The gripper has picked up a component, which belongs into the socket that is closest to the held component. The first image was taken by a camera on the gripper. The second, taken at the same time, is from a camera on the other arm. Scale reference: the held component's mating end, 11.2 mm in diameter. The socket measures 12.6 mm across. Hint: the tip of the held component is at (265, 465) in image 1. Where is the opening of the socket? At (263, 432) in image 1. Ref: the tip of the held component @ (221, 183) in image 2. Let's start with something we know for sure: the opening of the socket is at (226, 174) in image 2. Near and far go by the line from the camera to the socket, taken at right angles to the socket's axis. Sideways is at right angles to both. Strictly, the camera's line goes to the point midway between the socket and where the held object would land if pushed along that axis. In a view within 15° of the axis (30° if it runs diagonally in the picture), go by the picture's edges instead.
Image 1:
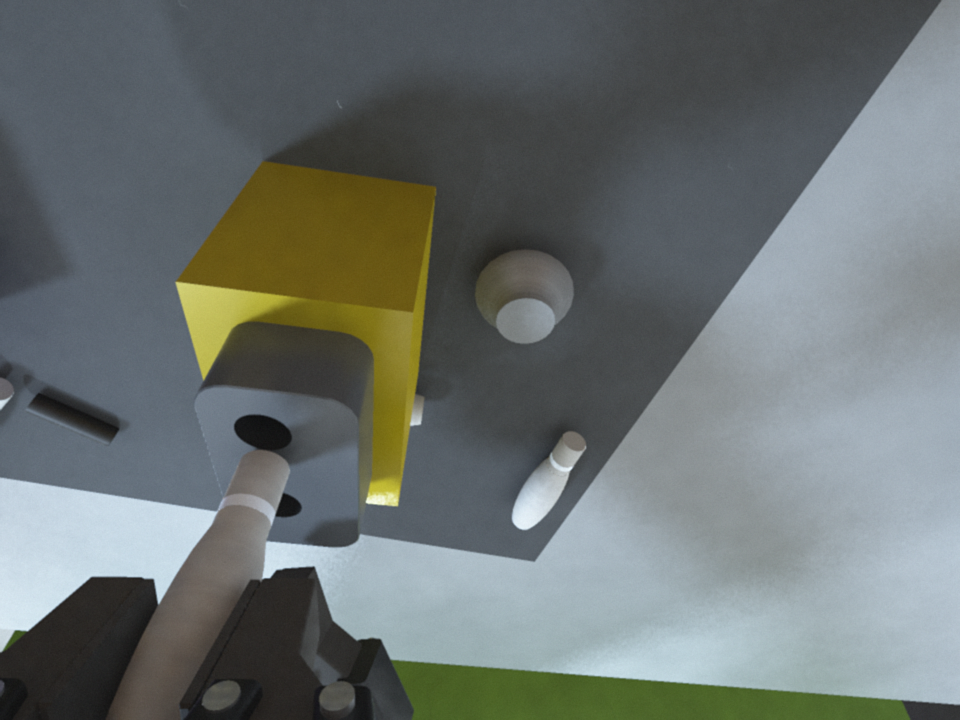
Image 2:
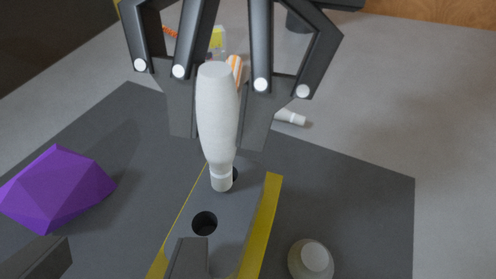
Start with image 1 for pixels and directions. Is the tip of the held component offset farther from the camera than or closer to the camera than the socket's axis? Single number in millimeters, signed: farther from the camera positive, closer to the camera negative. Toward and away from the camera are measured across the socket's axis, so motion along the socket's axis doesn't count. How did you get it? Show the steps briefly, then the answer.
Image 1: leading end at (265, 465), socket at (263, 432)
Image 2: leading end at (221, 183), socket at (226, 174)
Let g be the gap along the axis, d the offset away from image 1's camera, and s the offset to the right in image 1
s ≈ 3.0 mm
In image 1 it looks 6.8 mm out along the axis: 0.82 g + 0.58 d - 0.01 s = 6.8
In image 2 it looks -4.6 mm out along the axis: 0.55 g - 0.6 d - 0.58 s = -4.6
Solving: g = 3.0 mm, d = 7.5 mm
Answer: 7.5

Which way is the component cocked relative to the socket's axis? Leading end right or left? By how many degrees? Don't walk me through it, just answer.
1 deg right

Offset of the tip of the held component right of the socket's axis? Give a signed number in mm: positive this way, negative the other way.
3.0

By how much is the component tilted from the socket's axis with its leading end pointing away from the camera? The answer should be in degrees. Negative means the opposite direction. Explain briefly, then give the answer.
If it were straight, the component would be seen about 58° from end-on
It's seen about 54° from end-on
Its tail end leans 58 - 54 = 4° closer to the camera, so its leading end points farther from the camera
Answer: 4
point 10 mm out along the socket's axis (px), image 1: (248, 470)
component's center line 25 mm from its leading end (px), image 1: (226, 565)
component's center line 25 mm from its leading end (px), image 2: (220, 152)
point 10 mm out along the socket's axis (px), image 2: (225, 163)
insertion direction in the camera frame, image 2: [-0.02, 0.66, 0.75]
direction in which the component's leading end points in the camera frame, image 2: [-0.04, 0.71, 0.71]
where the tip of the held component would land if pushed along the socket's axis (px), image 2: (222, 186)
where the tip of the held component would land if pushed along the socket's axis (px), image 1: (269, 454)

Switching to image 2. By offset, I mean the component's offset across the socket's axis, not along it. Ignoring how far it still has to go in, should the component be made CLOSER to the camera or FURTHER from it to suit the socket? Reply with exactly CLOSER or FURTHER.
FURTHER
